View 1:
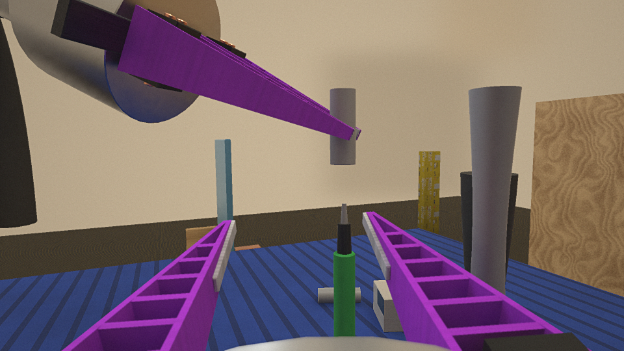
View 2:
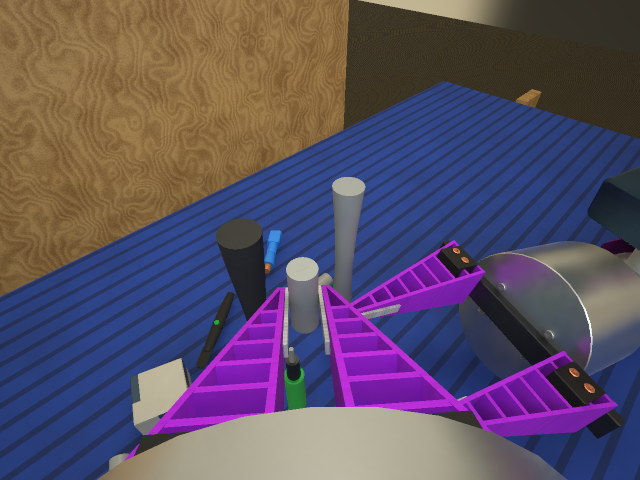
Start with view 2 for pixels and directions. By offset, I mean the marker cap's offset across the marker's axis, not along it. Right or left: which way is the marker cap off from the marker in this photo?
It's off to the right.
